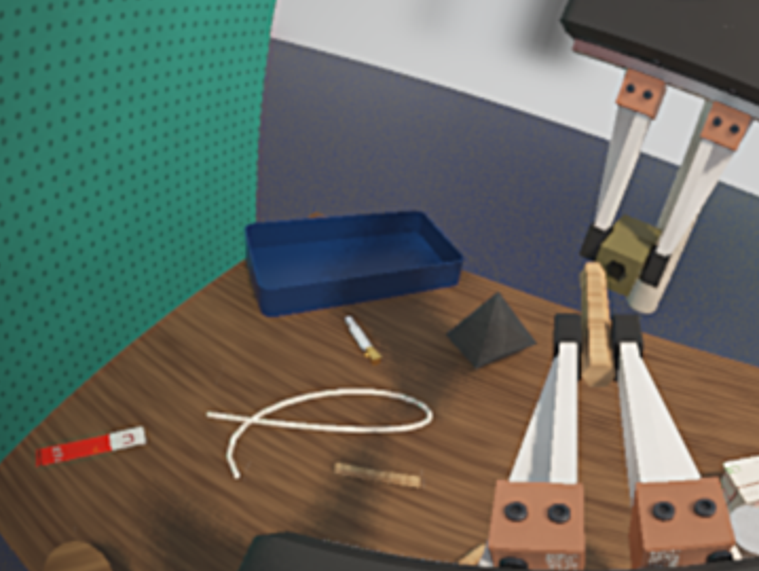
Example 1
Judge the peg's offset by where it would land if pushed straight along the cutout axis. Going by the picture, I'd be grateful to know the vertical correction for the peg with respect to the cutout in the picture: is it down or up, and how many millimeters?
Down, 3 mm
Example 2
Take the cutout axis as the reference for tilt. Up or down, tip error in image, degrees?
Up 6°
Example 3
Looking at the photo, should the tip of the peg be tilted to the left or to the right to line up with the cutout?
To the right.
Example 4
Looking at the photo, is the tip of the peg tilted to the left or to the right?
To the left.
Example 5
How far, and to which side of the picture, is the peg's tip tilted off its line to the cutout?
17° to the left
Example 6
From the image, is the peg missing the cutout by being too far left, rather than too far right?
Yes
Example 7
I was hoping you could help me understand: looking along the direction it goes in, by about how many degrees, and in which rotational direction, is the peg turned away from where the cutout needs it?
17° counterclockwise
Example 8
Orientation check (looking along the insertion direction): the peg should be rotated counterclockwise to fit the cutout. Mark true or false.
False
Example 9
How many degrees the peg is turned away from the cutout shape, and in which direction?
17° counterclockwise
